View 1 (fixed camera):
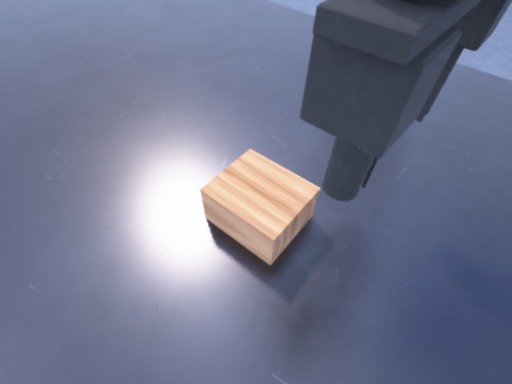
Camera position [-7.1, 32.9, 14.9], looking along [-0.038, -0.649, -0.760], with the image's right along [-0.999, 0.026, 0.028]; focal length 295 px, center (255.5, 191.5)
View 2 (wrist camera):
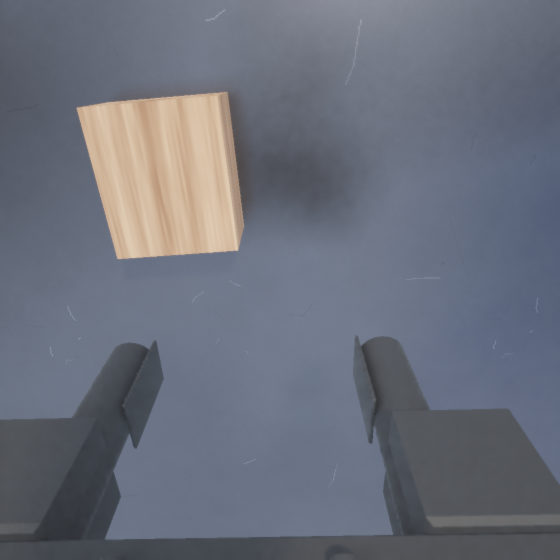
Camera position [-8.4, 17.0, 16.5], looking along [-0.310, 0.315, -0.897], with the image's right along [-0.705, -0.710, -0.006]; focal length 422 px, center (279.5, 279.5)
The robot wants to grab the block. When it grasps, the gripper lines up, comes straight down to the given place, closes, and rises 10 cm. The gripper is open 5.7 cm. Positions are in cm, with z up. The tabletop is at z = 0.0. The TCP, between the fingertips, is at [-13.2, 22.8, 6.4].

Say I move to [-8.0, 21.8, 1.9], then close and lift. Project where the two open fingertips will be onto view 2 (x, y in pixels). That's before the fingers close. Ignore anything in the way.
[92, 175] and [257, 169]

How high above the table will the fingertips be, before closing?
1.9 cm

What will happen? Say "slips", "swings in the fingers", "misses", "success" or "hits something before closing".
success

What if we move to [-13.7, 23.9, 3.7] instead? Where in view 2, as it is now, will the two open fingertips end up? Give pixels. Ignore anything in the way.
[170, 338] and [327, 334]

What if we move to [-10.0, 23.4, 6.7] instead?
[50, 310] and [261, 304]

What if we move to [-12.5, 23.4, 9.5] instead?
[83, 439] and [333, 434]
